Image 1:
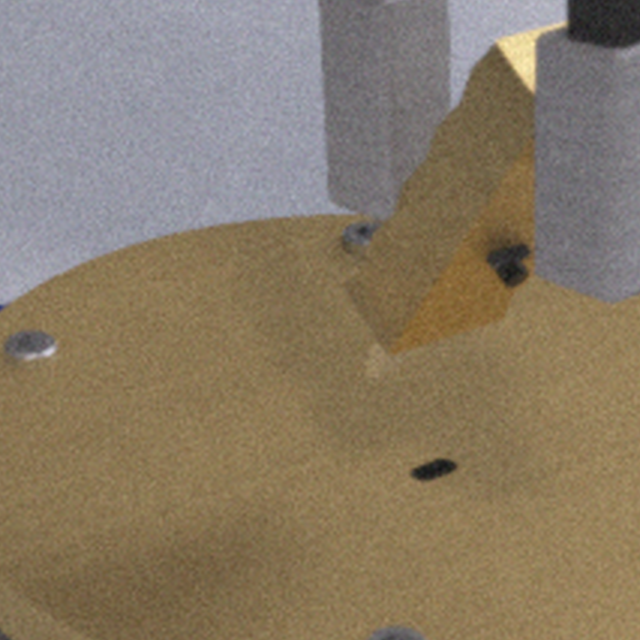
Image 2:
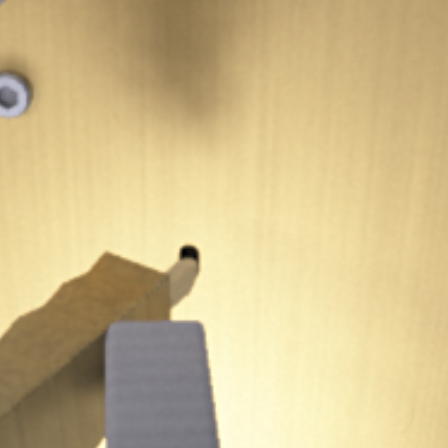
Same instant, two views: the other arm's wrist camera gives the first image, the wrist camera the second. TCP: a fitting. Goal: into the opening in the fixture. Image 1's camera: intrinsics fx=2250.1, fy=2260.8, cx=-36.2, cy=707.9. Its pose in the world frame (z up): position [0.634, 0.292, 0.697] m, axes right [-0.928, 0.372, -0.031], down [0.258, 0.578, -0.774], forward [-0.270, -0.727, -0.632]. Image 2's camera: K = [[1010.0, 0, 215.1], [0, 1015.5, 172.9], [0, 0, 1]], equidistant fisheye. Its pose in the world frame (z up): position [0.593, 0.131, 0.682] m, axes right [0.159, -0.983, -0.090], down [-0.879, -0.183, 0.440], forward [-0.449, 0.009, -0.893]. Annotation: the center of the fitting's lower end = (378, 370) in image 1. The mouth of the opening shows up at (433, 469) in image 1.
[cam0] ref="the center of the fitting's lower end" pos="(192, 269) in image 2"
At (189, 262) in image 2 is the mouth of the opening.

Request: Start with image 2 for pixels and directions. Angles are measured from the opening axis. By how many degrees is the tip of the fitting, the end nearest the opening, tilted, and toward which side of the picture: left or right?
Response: 26° to the right
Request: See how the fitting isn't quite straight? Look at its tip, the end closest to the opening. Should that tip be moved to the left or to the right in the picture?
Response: Left
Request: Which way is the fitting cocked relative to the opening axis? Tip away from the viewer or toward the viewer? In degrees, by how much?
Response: toward, 7 degrees
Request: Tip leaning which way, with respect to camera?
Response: Toward the camera.
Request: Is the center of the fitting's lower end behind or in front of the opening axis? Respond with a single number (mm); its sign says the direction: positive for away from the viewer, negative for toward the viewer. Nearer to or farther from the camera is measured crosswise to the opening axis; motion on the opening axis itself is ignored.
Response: -7
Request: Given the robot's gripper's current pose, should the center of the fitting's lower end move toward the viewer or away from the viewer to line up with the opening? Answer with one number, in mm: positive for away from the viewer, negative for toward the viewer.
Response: 7
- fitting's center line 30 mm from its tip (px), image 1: (517, 157)
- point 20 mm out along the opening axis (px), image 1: (455, 289)
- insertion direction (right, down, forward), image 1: [0.03, 0.77, 0.63]
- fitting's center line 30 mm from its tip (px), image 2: (18, 419)
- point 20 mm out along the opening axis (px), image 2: (169, 355)
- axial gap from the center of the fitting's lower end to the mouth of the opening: 13 mm
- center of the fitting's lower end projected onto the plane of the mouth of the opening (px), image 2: (204, 215)
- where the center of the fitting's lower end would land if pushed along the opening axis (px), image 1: (367, 482)
